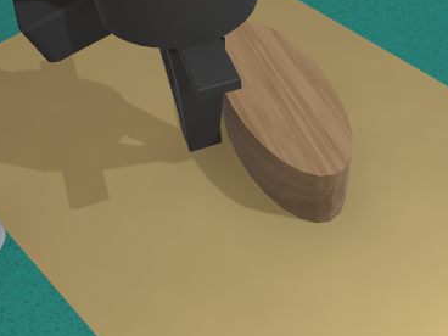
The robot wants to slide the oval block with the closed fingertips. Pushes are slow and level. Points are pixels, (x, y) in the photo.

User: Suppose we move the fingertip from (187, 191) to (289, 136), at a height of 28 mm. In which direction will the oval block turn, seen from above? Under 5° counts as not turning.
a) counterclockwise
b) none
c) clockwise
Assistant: a
